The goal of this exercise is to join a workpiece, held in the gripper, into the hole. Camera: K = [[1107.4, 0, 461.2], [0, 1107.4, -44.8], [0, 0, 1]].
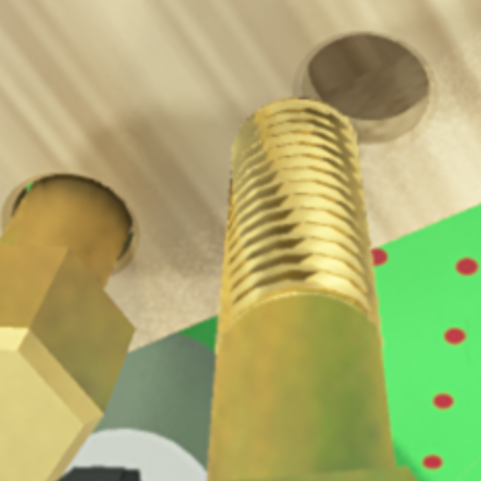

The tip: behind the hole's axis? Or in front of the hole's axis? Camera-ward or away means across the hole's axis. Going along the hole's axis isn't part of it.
behind
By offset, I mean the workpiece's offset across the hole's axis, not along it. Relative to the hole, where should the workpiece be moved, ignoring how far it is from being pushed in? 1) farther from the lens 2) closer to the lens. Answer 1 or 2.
2
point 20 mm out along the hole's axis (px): (351, 185)
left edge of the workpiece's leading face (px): (237, 143)
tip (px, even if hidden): (296, 149)
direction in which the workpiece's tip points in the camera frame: [-0.15, -0.37, 0.92]
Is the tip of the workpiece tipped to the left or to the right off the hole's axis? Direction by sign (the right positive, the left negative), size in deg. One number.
-8
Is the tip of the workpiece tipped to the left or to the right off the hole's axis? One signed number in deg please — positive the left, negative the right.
8
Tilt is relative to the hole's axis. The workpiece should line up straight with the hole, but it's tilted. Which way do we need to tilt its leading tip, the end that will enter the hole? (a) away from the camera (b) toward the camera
b
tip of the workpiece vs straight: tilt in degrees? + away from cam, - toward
+4°
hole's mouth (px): (365, 95)
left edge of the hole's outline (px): (301, 83)
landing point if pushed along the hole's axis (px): (306, 104)
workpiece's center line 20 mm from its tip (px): (297, 246)
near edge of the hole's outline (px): (377, 39)
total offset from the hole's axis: 8.0 mm
